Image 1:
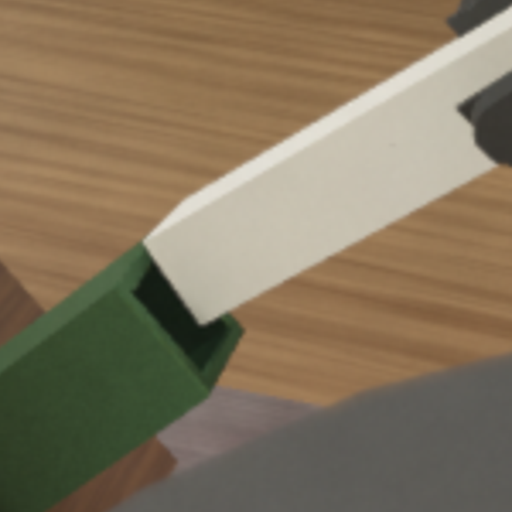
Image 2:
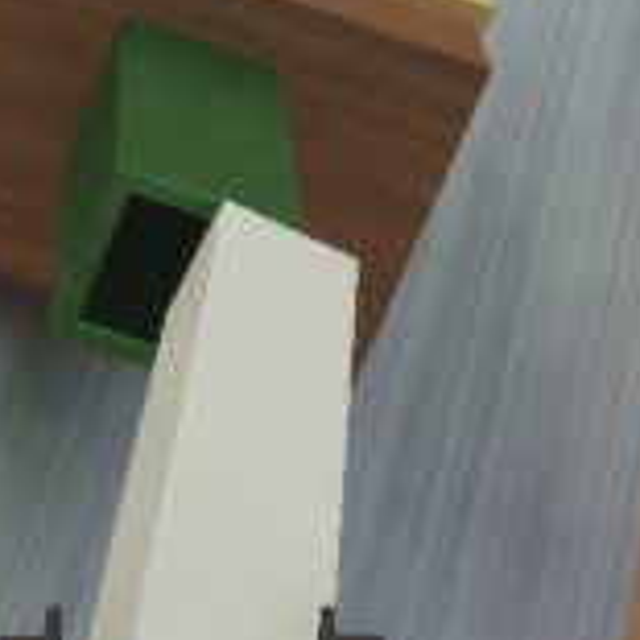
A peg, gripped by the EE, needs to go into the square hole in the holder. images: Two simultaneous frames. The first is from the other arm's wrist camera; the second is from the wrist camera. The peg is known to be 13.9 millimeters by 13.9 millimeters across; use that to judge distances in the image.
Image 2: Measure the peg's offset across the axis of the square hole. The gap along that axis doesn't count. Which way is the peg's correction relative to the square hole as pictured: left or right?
Left
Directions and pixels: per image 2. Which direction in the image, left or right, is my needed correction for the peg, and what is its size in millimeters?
Left, 8.3 mm
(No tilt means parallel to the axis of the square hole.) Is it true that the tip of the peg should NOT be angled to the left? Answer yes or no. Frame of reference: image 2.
no
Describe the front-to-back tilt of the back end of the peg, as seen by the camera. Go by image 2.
Leaning away from the camera
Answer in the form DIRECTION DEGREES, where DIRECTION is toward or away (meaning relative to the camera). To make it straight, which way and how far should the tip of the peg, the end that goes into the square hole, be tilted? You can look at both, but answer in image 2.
away 2
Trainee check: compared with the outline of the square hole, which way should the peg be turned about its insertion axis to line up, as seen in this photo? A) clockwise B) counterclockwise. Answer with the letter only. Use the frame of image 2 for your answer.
B
